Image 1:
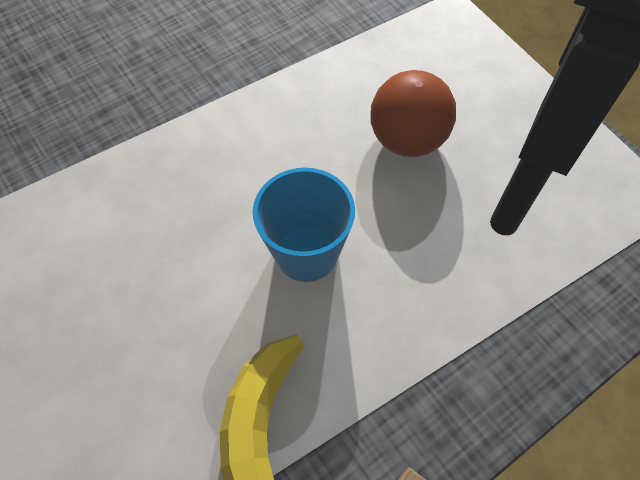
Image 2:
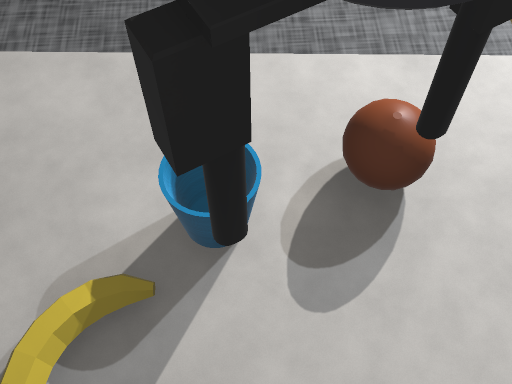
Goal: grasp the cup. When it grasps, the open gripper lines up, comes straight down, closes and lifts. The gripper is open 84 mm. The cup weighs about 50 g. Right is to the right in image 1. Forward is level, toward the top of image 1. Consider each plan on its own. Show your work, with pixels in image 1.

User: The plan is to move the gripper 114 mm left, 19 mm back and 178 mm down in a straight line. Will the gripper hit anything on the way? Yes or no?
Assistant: Path of the gripper's tip: [540, 137] to [300, 316]
Height above the table: 220 mm to 42 mm
After 186 mm, a finger hits the cup at [347, 233].
Answer: Yes

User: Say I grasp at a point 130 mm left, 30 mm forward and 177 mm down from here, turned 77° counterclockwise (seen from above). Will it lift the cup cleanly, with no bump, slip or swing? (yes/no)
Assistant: Open fingertips: [239, 223] and [323, 287]
Their height above the table: 43 mm
Way in: clear.
The fingers overlap it by 27 mm from their tips.
They meet a corner or a slope.
That's too steep for friction to hold.
Answer: no

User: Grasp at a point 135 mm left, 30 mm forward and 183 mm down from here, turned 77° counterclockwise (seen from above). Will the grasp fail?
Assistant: Open fingertips: [233, 227] and [315, 290]
Their height above the table: 37 mm
Way in: clear.
The fingers overlap it by 34 mm from their tips.
They meet a corner or a slope.
That's too steep for friction to hold.
Answer: Yes

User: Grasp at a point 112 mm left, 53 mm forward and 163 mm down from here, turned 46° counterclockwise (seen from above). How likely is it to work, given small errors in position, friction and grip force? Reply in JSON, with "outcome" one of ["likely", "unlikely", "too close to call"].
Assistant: Open fingertips: [286, 173] and [322, 266]
Their height above the table: 57 mm
Way in: clear.
The fingers overlap it by 13 mm from their tips.
Width at the pads: 73 mm
Once gripped, the pads press on it about 10° from head-on.
Weight: about 50 g
Center of mass: [305, 234], 2 mm horizontally from the middle of where it's gripped
The pads can hold that.
Answer: {"outcome": "likely"}

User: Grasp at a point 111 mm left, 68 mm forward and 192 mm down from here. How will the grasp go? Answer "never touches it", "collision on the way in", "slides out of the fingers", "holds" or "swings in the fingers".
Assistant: Open fingertips: [281, 261] and [330, 180]
Their height above the table: 28 mm
Way in: a finger hits the cup at [269, 238].
Answer: collision on the way in

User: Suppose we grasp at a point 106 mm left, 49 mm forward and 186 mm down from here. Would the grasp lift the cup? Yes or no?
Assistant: Open fingertips: [286, 281] and [336, 196]
Their height above the table: 34 mm
Way in: clear.
The fingers overlap it by 36 mm from their tips.
Width at the pads: 72 mm
Once gripped, the pads press on it about 5° from head-on.
Weight: about 50 g
Center of mass: [305, 234], 6 mm horizontally from the middle of where it's gripped
The pads can hold that.
Answer: Yes
